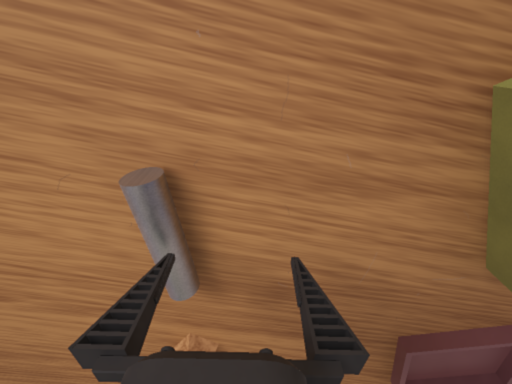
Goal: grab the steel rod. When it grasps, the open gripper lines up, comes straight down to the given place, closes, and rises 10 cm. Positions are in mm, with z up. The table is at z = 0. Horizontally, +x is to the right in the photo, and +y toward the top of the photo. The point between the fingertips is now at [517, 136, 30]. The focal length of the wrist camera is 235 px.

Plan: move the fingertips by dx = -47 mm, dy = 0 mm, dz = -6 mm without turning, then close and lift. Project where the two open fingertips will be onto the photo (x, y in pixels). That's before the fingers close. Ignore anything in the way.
[104, 248] and [216, 252]

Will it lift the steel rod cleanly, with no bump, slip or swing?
No

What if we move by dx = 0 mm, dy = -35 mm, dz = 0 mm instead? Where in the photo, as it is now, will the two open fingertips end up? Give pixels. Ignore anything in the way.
[184, 292] and [286, 294]

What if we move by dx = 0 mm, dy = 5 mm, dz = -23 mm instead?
[184, 226] and [287, 229]
